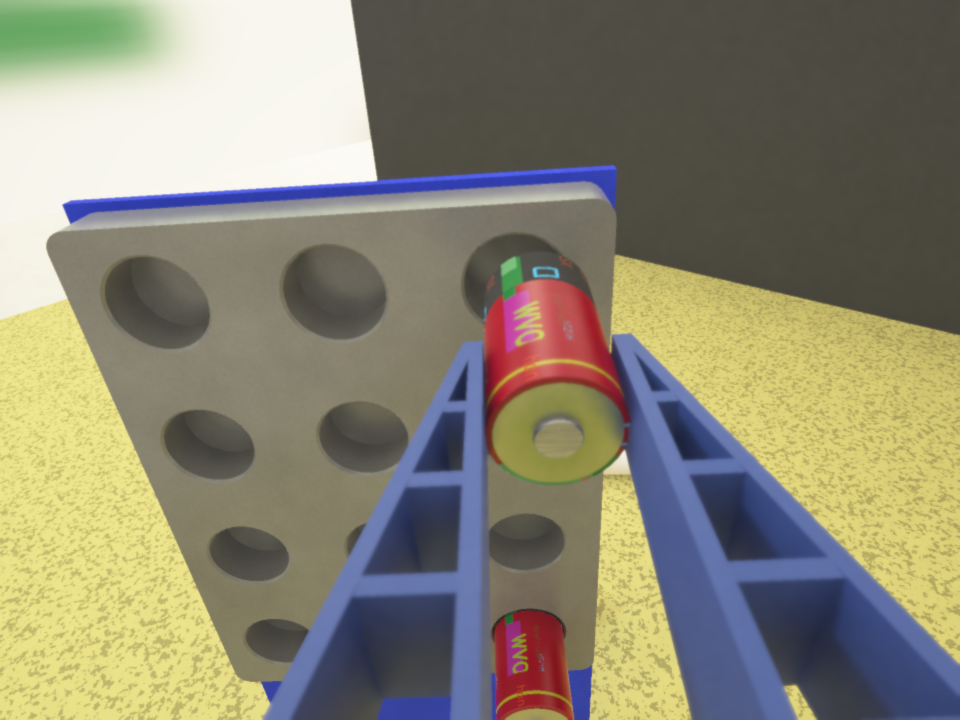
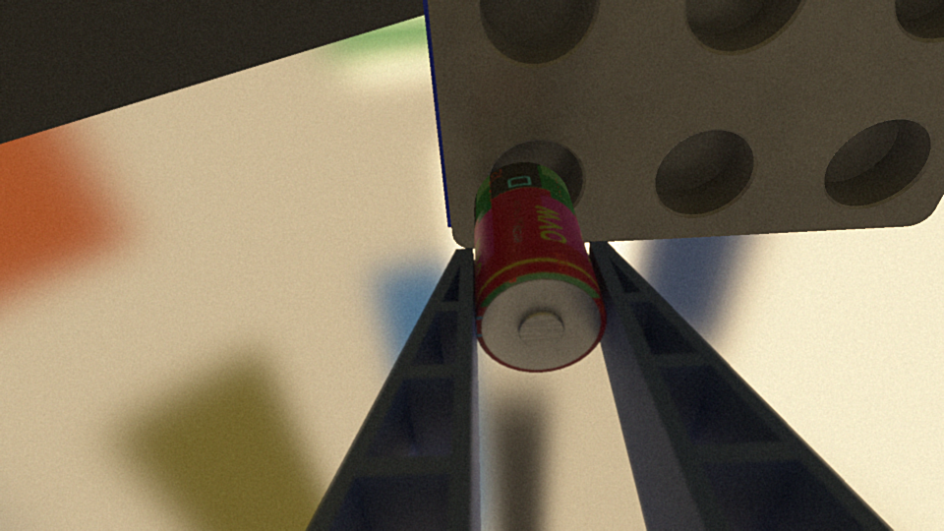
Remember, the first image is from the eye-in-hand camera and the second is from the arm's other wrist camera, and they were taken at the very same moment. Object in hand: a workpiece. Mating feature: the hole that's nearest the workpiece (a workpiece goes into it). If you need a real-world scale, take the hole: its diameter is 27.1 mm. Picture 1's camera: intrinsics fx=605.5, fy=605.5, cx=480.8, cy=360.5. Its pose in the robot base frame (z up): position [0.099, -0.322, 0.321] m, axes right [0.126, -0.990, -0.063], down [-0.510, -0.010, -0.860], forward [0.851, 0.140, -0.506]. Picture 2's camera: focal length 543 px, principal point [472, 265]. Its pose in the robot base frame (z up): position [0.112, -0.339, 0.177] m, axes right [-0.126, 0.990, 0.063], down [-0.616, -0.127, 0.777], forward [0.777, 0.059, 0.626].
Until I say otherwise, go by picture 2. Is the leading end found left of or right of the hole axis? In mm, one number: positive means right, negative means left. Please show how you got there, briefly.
Leading end at [521, 205], hole at [535, 185]
Gap along the axis ≈ 9.9 mm
Pushed straight in, it lands at [519, 187]
Its miss has a component of 16.6 px left
Scale that way ≈ 3.52 px/mm
Offset = 16.6 / 3.52 = 4.7 mm
Answer: -4.7

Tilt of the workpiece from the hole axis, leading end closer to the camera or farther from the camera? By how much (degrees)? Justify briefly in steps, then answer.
Leading end at [521, 205]
50 mm back along its center line: [540, 327]
If it were straight, that would be at [539, 340]
The difference has a component of 12.6 px closer to the camera
At about 3.5 px/mm, that's 12.6 / 3.5 = 3.6 mm
Its back end leans asin(3.6 / 50) = 4° that way, so its leading end points farther from the camera
Answer: 4° farther

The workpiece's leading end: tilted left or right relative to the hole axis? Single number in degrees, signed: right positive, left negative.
-1
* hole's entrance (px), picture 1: [515, 285]
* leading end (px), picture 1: [536, 299]
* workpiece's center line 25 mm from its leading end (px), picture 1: [545, 356]
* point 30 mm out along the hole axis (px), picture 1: [522, 340]
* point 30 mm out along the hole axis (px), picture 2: [547, 248]
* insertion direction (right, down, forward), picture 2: [0.00, -0.63, 0.78]
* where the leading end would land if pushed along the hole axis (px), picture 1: [533, 283]
